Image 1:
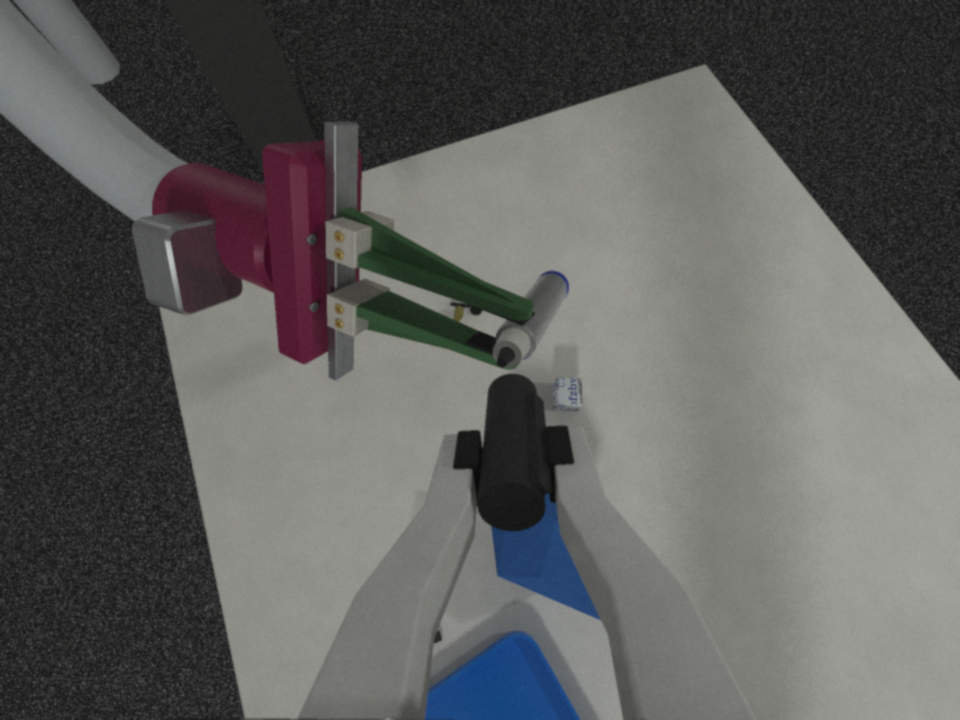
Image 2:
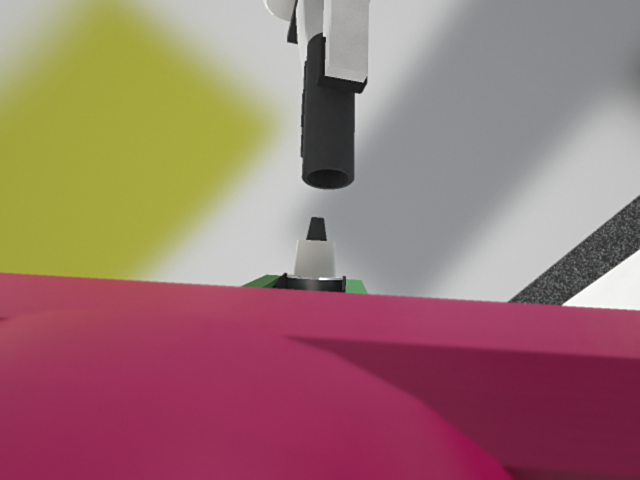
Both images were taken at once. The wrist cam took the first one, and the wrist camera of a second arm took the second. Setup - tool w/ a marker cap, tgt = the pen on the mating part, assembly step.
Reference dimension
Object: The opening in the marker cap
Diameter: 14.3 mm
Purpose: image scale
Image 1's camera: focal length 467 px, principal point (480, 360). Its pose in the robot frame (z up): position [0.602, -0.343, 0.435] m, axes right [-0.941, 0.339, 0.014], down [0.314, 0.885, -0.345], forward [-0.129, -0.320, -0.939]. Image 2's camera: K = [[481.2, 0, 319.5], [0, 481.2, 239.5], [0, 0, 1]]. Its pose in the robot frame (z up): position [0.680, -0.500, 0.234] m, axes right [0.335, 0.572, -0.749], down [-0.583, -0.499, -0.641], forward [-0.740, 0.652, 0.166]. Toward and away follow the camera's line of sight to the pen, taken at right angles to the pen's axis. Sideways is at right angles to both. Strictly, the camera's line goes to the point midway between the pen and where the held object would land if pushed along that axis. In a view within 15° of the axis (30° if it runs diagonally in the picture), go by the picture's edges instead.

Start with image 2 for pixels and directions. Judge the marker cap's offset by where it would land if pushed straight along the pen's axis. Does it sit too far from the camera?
Yes.

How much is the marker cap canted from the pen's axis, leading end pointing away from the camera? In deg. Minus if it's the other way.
-17

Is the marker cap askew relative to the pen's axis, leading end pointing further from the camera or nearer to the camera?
nearer

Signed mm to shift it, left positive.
2.7 mm

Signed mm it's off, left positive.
-2.7 mm
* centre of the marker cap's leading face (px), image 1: (512, 394)
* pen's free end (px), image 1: (501, 362)
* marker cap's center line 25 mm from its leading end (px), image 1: (511, 438)
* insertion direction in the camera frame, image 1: [0.35, -0.46, 0.82]
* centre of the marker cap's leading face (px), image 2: (328, 178)
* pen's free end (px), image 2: (317, 217)
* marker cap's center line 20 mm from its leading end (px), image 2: (329, 127)
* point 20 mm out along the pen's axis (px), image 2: (320, 155)
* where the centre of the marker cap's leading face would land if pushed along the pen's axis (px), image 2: (325, 220)
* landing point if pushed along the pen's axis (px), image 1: (522, 375)
